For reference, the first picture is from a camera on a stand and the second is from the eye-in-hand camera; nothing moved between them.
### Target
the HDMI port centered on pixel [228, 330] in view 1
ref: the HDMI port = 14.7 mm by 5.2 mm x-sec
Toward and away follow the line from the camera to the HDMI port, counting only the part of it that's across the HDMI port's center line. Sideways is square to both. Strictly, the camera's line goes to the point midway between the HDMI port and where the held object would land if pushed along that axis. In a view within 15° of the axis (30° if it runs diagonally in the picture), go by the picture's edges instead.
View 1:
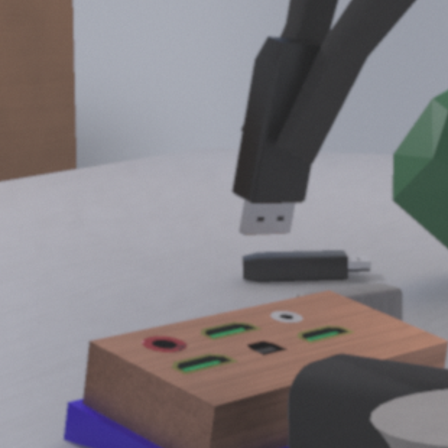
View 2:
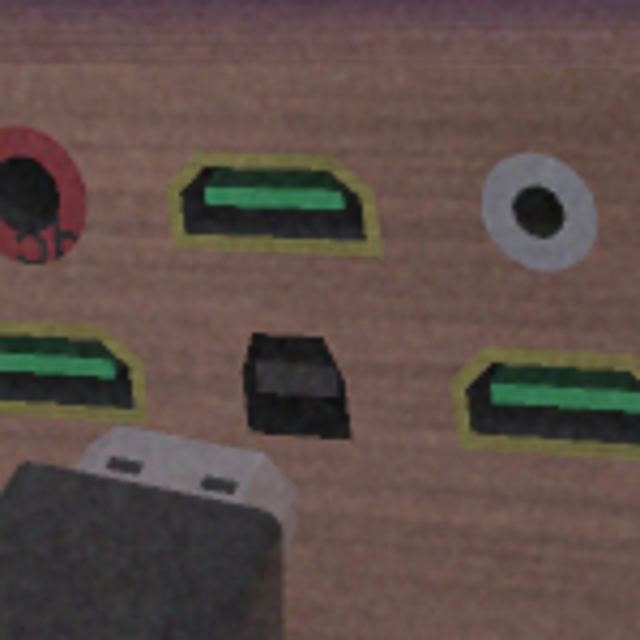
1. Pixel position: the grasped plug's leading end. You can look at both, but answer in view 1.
(262, 232)

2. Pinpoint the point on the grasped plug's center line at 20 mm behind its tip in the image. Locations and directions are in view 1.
(276, 156)

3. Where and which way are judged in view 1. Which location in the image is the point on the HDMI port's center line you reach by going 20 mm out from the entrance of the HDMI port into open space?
(237, 256)

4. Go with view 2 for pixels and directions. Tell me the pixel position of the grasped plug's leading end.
(191, 471)

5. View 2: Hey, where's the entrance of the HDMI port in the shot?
(270, 202)

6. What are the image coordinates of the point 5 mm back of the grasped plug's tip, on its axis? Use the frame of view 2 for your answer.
(168, 518)

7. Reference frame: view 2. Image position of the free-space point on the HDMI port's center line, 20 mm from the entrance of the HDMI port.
(183, 332)

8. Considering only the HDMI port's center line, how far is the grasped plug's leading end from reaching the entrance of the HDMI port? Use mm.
27.5 mm

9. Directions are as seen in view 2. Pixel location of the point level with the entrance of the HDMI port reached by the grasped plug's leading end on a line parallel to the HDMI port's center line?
(310, 269)

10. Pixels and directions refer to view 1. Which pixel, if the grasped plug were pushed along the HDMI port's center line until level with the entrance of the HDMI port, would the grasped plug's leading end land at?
(248, 334)

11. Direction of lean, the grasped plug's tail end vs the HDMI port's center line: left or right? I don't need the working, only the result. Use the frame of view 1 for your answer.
right

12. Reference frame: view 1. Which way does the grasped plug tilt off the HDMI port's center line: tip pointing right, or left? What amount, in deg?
2° left

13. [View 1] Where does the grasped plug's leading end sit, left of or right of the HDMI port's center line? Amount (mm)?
5.3 mm right

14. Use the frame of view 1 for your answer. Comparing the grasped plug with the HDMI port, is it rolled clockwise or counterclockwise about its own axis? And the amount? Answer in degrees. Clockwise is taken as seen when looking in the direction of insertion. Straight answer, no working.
8° clockwise

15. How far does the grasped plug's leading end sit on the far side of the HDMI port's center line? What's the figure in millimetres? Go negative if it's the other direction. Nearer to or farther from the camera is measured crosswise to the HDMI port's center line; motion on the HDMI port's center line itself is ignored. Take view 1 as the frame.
-1.6

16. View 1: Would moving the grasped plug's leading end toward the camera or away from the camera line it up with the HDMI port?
away
